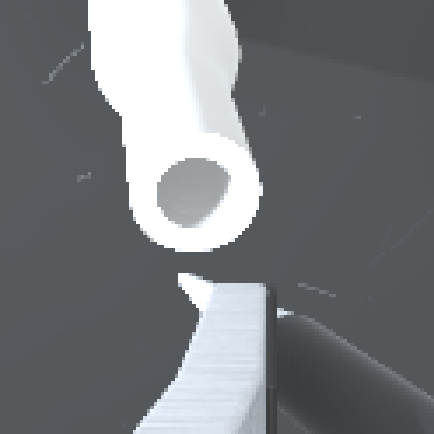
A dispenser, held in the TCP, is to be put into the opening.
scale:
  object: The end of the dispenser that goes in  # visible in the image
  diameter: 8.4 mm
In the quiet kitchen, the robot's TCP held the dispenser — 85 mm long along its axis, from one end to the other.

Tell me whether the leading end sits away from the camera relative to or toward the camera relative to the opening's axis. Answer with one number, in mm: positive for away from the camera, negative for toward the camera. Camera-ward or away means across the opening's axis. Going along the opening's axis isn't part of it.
10.9
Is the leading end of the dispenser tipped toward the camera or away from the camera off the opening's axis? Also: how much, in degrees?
Away, 11°
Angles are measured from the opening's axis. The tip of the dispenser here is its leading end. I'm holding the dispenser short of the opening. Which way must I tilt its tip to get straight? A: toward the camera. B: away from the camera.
A
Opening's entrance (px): (195, 193)
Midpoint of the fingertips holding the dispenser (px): (358, 372)
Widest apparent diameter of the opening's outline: 79 px
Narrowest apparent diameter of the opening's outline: 71 px
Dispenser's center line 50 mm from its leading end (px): (345, 400)
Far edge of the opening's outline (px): (202, 227)
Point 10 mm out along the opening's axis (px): (202, 226)
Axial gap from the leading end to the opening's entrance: 1.7 mm
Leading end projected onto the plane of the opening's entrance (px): (183, 272)
